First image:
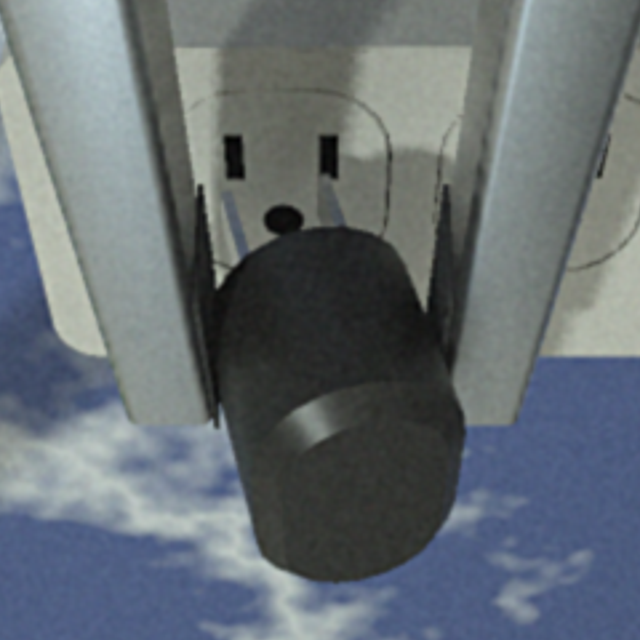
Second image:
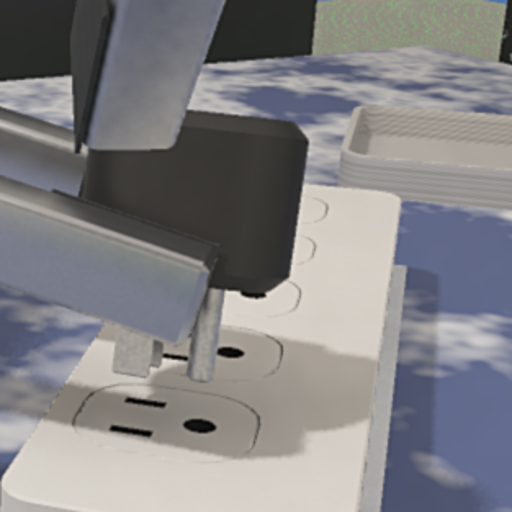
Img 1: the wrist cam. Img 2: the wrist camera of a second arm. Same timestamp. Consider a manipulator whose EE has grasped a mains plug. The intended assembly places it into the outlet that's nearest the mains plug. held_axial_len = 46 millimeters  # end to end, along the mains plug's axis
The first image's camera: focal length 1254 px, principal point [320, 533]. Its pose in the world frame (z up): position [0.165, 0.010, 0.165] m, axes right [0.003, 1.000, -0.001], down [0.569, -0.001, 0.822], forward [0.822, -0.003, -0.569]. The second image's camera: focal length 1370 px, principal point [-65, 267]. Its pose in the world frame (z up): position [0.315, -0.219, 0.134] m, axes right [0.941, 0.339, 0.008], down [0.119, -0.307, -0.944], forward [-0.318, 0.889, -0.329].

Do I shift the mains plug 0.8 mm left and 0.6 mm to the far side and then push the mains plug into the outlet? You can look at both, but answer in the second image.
Not yet. That move goes the wrong way. Swing the mains plug's back end 4 degrees left and 13 degrees to the near side, pivoting on its tip. Shift the mains plug 0.8 mm right and 0.6 mm to the far side. Then guide it straight in.
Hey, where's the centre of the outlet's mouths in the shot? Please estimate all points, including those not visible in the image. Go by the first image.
[282, 187]
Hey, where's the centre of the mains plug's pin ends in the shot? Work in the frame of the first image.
[275, 229]
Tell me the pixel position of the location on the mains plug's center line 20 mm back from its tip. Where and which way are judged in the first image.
[310, 339]
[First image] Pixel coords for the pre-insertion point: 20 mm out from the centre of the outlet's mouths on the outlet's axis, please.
[279, 291]
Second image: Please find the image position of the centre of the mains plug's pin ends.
[165, 374]
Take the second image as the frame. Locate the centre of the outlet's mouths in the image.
[166, 420]
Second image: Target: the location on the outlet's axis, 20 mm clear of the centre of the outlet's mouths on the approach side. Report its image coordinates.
[173, 316]
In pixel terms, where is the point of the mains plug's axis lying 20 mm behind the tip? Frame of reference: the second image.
[180, 262]
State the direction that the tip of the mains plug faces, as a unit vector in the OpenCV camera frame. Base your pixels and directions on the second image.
[-0.11, 0.99, 0.12]
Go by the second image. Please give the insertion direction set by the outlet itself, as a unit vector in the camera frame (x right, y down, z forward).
[-0.01, 0.94, 0.33]
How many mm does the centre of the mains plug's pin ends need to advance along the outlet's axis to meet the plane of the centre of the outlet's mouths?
9.1 mm
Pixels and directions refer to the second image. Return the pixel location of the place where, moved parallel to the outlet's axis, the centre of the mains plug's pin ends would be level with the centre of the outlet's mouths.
[162, 422]
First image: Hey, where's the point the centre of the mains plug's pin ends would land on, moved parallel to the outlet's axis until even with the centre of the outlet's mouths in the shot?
[276, 183]
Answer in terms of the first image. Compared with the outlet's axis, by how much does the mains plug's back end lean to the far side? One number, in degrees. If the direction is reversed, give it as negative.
1
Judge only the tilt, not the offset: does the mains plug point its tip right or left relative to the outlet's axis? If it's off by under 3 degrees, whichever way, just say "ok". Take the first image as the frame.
Left
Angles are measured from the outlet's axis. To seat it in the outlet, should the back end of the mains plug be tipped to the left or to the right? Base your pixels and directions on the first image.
left
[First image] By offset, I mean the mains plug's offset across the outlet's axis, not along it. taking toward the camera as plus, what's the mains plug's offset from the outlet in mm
+0.6 mm
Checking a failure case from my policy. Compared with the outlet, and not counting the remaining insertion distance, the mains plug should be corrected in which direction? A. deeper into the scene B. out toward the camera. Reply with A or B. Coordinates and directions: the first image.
A
